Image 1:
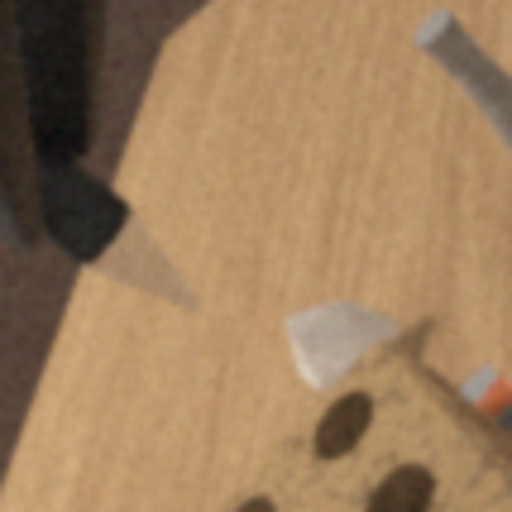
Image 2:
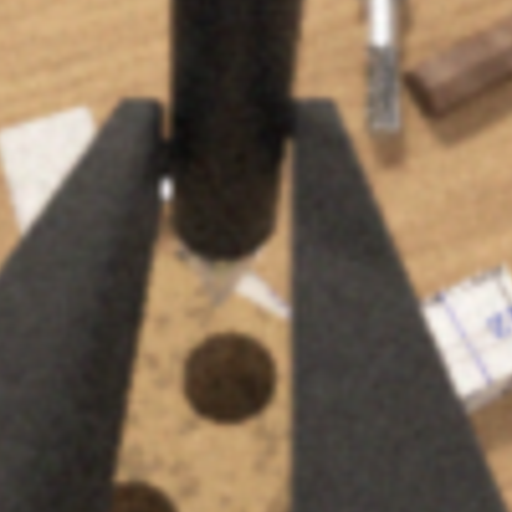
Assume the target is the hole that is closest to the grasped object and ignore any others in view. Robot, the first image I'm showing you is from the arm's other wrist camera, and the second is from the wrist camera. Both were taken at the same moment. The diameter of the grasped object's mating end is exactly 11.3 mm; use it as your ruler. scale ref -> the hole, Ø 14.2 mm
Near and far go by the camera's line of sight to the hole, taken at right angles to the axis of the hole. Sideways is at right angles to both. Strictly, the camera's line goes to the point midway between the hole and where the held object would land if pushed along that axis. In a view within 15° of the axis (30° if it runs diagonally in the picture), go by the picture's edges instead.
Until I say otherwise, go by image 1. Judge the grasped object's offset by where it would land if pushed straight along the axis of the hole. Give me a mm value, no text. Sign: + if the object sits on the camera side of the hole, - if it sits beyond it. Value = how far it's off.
3
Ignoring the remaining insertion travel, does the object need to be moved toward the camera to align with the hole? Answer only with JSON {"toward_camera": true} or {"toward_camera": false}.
{"toward_camera": false}
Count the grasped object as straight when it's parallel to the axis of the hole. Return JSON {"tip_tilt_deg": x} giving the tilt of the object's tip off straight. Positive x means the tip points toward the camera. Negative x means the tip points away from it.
{"tip_tilt_deg": 7}
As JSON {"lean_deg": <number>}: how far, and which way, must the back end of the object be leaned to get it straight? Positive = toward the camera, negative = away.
{"lean_deg": 7}
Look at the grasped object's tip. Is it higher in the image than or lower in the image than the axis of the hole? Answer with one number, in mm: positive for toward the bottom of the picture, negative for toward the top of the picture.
-1
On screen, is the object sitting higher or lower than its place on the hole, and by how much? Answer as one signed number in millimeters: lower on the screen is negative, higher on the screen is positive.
+1 mm
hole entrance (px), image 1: [342, 425]
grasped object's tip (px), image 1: [196, 307]
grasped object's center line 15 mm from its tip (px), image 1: [122, 249]
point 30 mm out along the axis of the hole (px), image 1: [216, 332]
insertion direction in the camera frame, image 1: [0.73, 0.50, 0.46]
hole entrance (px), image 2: [229, 377]
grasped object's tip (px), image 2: [218, 297]
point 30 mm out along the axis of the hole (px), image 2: [220, 296]
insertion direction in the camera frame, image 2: [0.00, 0.56, 0.83]
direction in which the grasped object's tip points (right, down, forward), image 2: [-0.07, 0.63, 0.77]
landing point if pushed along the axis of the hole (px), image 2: [230, 398]
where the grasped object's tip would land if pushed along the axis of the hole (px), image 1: [354, 424]
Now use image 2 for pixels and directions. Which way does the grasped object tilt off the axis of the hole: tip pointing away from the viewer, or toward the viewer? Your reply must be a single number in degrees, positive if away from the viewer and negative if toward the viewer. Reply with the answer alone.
-5
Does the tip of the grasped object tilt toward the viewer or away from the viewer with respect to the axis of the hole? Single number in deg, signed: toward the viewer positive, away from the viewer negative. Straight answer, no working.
5
